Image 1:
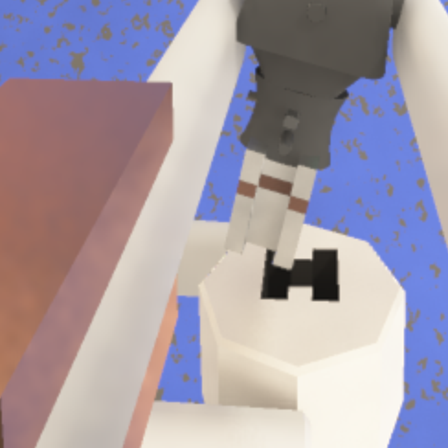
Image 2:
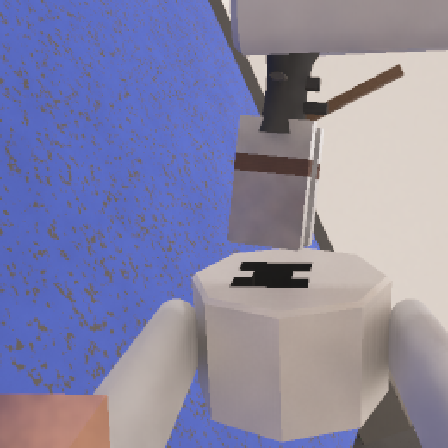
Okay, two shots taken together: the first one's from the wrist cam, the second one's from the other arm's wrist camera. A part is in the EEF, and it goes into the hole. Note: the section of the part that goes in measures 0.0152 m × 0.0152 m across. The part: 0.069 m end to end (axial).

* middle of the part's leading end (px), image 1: [264, 235]
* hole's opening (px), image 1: [301, 272]
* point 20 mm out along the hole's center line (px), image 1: [300, 192]
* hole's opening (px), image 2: [272, 274]
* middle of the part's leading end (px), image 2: [271, 244]
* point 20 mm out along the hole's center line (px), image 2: [270, 189]
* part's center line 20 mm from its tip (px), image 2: [280, 150]
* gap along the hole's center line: 9.7 mm
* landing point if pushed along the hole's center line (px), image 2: [272, 286]
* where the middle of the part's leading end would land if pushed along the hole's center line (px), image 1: [264, 274]
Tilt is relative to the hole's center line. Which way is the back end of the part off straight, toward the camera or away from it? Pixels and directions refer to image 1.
Toward the camera, by 7°.
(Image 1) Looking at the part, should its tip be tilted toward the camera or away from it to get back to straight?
toward
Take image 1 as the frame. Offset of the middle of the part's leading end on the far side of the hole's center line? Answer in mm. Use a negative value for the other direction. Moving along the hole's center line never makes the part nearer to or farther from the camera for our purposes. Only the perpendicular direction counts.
-0.3
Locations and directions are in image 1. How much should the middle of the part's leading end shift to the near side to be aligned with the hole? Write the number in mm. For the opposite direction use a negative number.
-0.3
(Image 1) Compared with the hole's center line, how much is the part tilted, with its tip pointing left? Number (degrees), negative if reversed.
+12
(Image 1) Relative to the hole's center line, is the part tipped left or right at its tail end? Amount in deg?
12° right
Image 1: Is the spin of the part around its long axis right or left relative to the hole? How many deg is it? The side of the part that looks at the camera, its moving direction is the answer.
6° left
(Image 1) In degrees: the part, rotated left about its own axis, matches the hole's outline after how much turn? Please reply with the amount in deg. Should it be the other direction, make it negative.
-6
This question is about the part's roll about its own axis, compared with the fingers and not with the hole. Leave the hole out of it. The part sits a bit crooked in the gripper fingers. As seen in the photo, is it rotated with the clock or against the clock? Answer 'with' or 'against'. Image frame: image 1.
with
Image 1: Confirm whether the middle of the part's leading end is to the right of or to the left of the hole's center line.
left
